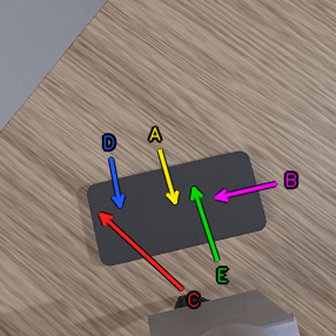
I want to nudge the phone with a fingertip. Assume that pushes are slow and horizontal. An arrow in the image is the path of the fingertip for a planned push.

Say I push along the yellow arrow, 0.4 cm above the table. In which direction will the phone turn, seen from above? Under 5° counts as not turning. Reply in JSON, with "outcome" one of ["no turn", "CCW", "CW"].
{"outcome": "no turn"}
